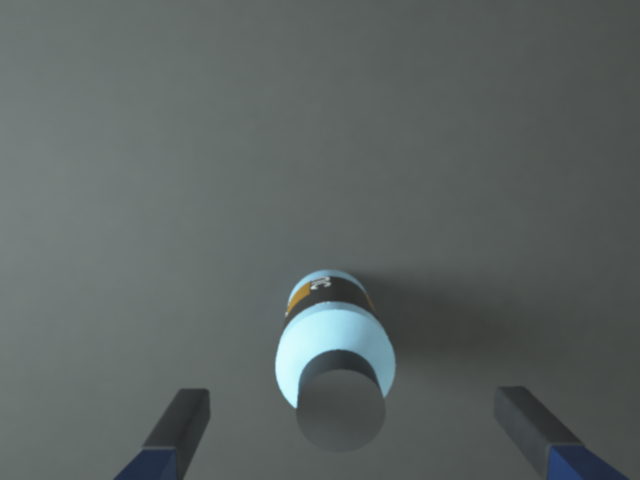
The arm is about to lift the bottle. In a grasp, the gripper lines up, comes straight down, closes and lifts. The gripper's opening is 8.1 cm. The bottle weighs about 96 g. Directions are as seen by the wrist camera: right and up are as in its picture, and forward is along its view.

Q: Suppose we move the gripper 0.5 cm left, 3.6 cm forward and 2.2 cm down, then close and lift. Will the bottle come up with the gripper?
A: No
